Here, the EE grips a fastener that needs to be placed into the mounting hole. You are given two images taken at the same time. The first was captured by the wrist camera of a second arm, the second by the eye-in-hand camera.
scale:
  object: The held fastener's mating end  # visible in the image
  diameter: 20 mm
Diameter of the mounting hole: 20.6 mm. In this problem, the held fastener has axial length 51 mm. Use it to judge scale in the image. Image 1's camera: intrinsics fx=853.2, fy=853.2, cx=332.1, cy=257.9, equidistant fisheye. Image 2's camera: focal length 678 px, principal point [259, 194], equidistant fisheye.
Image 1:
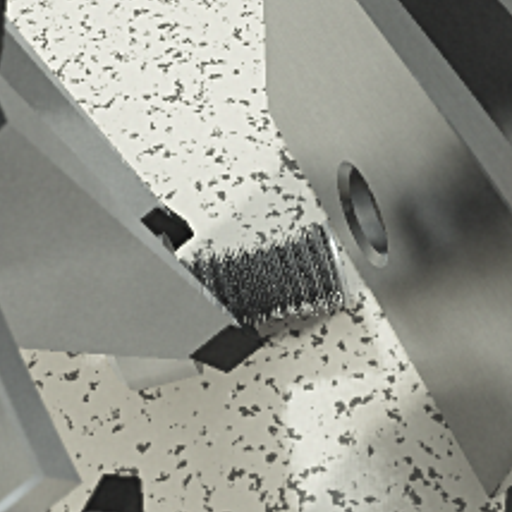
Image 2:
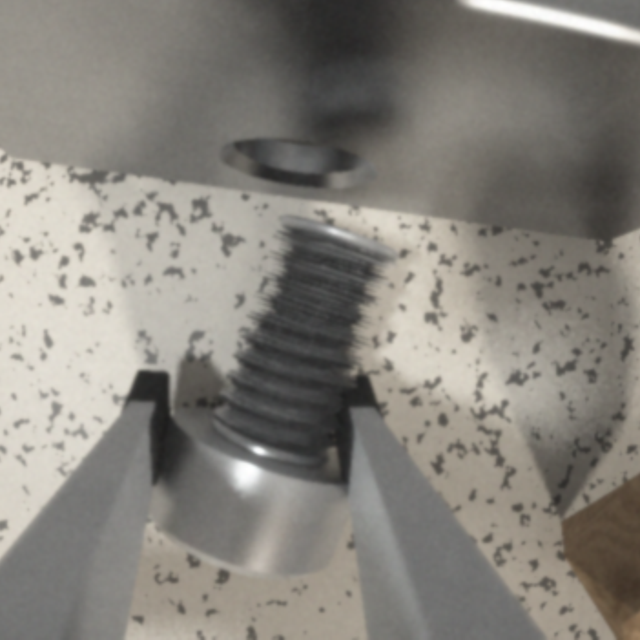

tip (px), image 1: [338, 262]
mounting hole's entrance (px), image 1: [361, 214]
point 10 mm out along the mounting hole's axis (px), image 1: [320, 230]
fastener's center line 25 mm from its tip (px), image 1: [224, 292]
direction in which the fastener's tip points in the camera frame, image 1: [0.96, -0.26, 0.07]
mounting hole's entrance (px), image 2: [297, 165]
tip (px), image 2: [340, 234]
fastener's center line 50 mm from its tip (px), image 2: [236, 533]
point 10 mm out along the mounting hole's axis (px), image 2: [289, 229]
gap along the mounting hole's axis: 9 mm
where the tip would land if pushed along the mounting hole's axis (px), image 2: [347, 176]
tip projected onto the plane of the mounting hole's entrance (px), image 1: [377, 247]
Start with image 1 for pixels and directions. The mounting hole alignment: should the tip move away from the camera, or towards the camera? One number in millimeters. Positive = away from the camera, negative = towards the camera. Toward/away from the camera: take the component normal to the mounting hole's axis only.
+2
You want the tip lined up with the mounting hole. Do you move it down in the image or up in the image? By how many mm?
up, 8 mm
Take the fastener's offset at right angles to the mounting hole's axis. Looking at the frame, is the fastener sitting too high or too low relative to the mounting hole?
Too low
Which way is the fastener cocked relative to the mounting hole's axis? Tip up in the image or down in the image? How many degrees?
down, 6°
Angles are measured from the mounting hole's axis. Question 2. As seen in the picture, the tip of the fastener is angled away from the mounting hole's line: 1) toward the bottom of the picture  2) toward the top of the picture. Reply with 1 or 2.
1
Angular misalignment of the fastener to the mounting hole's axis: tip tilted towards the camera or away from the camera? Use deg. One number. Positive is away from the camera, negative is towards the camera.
-11
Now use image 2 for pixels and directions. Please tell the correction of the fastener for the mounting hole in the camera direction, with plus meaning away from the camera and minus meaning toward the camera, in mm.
-2 mm
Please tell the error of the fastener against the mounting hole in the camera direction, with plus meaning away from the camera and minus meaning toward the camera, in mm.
+2 mm
